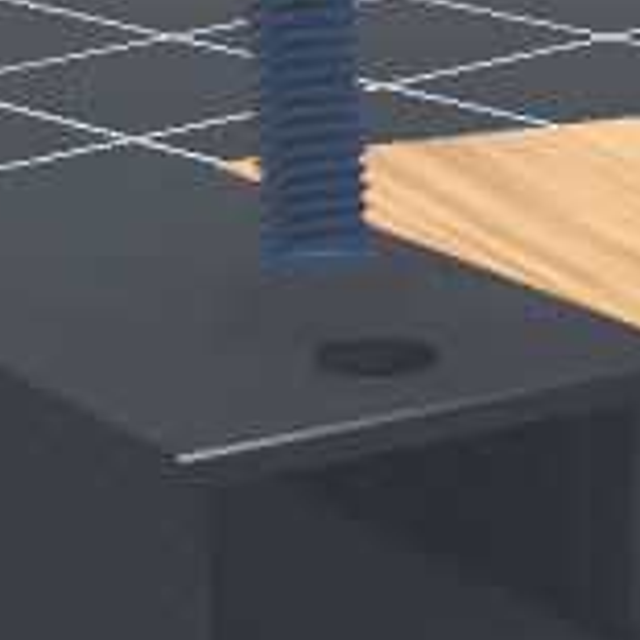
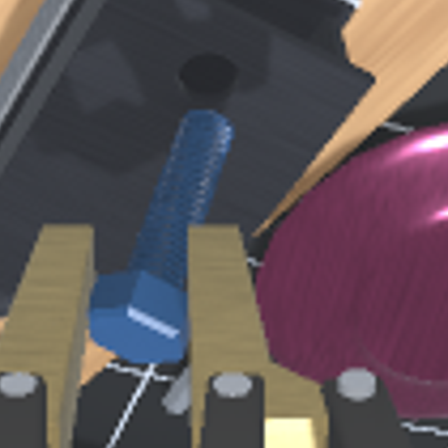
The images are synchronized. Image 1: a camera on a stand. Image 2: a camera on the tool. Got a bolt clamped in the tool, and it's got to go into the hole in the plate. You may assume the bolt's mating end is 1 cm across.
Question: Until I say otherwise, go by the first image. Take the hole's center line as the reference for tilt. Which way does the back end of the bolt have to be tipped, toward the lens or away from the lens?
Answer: Toward the lens

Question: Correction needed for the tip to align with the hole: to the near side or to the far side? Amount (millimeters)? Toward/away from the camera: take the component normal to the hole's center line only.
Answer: 2.8 mm to the near side

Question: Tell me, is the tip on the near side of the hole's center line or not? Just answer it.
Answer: No

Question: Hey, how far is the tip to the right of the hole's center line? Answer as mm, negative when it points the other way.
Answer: -4.9

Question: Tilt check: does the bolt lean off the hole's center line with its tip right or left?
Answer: Right

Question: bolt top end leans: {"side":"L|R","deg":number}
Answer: {"side":"L","deg":4}
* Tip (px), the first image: (317, 264)
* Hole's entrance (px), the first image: (374, 356)
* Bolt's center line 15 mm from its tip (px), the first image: (305, 88)
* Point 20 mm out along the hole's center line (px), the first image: (376, 125)
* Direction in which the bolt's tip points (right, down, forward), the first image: [0.07, 1.00, 0.01]
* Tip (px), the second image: (208, 126)
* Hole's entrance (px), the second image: (208, 78)
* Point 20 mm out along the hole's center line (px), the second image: (211, 142)
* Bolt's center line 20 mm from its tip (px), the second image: (178, 209)
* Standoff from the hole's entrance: 7.3 mm
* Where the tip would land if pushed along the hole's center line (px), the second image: (207, 103)
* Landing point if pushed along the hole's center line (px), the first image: (317, 347)
